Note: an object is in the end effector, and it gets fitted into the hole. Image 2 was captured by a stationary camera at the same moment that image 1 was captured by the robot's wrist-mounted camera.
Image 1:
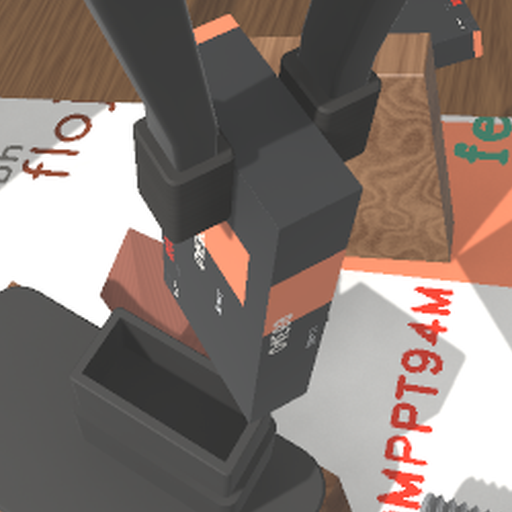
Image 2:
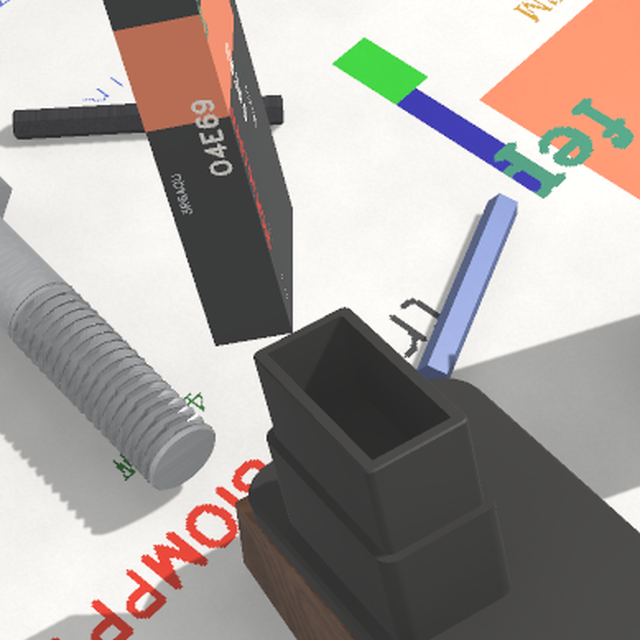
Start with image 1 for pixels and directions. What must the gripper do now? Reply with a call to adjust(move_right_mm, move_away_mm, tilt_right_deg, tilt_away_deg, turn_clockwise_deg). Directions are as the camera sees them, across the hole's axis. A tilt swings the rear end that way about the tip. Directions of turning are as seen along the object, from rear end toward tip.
adjust(-14.5, -2.9, -1, -1, -29)
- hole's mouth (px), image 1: (170, 386)
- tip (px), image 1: (232, 335)
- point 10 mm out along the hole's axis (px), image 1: (169, 372)
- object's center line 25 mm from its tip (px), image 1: (237, 286)
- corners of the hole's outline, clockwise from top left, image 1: (120, 317), (261, 400), (225, 462), (81, 373)
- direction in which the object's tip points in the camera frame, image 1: [0.04, 0.56, 0.83]
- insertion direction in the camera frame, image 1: [0.05, 0.54, 0.84]
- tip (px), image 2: (255, 275)
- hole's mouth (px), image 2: (356, 384)
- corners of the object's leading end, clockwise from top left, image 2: (221, 221), (292, 208), (292, 333), (215, 346)
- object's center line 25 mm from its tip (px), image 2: (223, 166)
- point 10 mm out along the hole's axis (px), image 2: (346, 344)
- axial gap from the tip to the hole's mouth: 26.2 mm
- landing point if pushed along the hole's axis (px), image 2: (284, 380)
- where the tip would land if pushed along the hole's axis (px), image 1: (230, 375)
